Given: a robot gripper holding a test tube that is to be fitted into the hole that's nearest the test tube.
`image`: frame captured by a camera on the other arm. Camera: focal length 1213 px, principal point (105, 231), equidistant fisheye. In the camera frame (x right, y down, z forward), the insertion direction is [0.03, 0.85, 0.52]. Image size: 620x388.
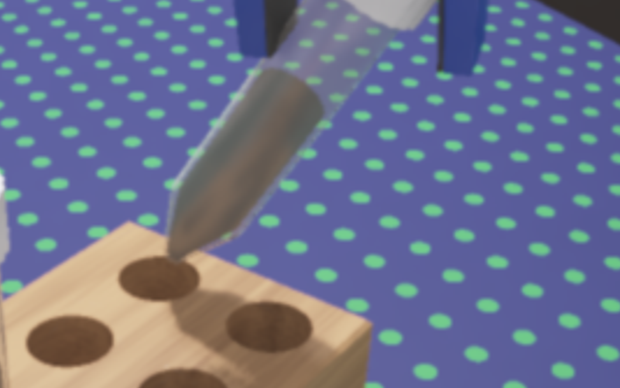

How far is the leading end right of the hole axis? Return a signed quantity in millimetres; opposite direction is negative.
3

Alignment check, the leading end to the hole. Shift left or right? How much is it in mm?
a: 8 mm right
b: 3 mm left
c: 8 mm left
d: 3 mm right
b

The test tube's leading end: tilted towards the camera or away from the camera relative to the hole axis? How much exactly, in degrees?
away, 11°

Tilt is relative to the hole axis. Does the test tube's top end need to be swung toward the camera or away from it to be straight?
The top end needs to be swung away from the camera.

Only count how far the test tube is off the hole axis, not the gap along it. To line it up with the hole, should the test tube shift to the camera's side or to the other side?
the other side

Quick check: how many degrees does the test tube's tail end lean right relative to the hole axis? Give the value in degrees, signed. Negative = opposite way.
29

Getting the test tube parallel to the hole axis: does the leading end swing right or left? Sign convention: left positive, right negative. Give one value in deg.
-29
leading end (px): (172, 255)
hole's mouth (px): (159, 278)
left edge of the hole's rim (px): (117, 278)
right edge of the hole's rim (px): (200, 277)
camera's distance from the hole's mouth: 30.8 cm
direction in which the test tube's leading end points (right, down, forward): [-0.44, 0.65, 0.62]
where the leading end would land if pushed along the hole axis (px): (172, 283)
